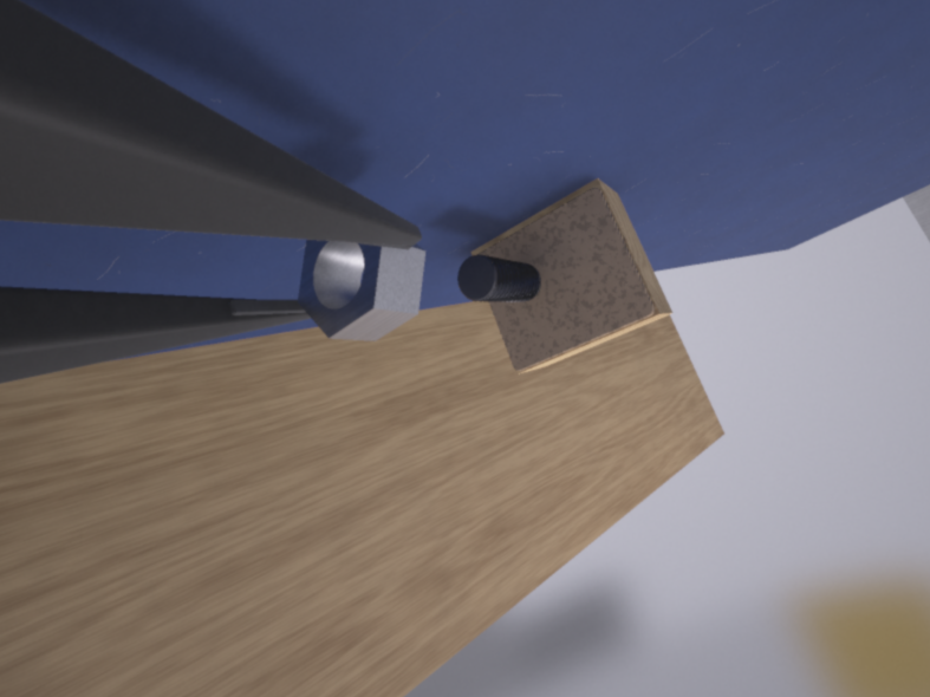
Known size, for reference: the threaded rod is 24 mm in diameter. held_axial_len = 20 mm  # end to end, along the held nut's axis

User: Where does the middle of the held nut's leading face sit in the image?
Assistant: [383, 281]
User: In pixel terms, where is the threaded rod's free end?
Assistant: [475, 277]
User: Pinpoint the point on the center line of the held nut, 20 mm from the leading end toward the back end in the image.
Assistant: [338, 272]
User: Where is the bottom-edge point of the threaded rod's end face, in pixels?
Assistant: [474, 299]
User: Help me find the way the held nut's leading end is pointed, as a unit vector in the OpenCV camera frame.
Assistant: [0.50, 0.13, 0.85]
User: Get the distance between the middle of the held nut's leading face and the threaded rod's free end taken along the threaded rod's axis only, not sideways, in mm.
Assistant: 66.4 mm
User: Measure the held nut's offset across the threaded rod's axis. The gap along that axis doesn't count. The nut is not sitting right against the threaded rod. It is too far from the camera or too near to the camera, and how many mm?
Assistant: Too near to the camera, by 2.4 mm.
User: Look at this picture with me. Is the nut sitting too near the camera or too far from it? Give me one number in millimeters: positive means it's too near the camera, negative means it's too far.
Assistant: +2.4 mm
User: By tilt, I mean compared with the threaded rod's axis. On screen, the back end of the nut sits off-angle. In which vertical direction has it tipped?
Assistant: Up
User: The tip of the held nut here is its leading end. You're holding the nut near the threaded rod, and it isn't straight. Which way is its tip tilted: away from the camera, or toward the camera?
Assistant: toward
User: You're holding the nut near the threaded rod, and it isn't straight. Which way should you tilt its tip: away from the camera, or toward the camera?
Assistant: away
